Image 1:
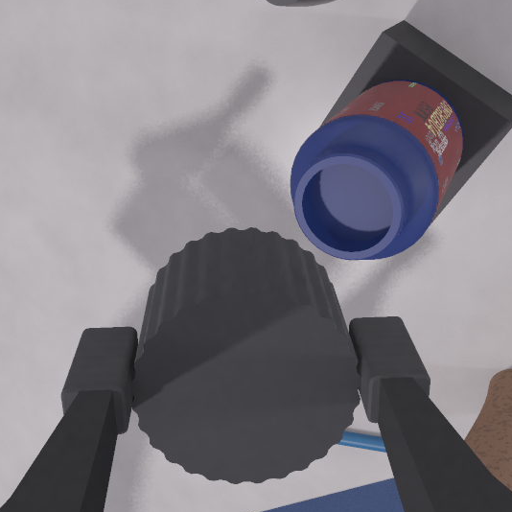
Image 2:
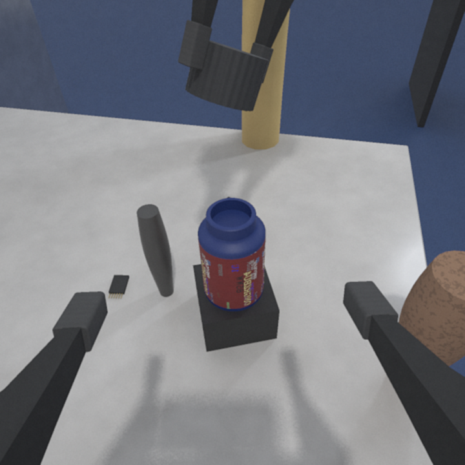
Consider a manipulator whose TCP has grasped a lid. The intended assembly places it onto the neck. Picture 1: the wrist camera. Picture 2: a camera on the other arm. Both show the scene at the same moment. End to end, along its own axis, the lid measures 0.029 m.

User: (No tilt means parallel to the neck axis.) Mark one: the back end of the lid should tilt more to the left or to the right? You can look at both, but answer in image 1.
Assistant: left
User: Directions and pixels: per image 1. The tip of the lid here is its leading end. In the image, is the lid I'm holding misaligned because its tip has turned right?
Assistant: No
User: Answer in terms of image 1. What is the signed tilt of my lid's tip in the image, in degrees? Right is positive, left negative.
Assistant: -25°
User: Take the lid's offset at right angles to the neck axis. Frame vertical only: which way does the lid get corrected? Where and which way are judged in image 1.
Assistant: Toward the bottom
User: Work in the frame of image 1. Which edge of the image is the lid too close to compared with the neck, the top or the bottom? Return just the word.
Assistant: top
